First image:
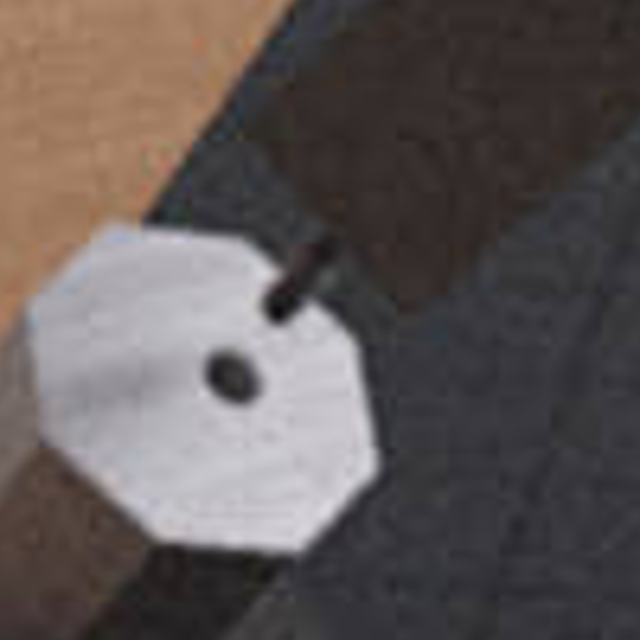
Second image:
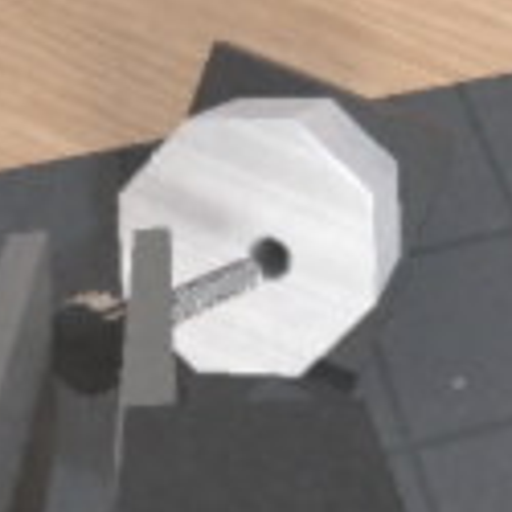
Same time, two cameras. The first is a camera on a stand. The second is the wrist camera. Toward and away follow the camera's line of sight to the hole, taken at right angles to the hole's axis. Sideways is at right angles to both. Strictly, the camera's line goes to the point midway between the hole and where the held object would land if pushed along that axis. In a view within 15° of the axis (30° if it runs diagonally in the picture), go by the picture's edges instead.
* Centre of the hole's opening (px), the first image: [234, 377]
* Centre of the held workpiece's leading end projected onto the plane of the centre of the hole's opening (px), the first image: [227, 371]
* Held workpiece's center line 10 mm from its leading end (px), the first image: [307, 270]
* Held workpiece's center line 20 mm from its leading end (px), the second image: [152, 316]
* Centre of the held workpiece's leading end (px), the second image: [247, 273]
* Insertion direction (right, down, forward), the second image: [0.24, -0.14, 0.96]
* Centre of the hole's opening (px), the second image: [267, 260]
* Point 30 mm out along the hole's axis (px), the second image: [206, 323]
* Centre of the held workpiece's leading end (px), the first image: [277, 308]
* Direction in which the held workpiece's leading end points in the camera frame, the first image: [-0.25, 0.38, 0.89]
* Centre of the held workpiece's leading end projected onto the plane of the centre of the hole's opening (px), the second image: [267, 254]
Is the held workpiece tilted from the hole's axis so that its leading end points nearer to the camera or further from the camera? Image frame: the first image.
Further
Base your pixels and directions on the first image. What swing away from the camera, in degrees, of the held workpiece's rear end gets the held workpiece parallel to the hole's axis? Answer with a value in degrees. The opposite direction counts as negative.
17
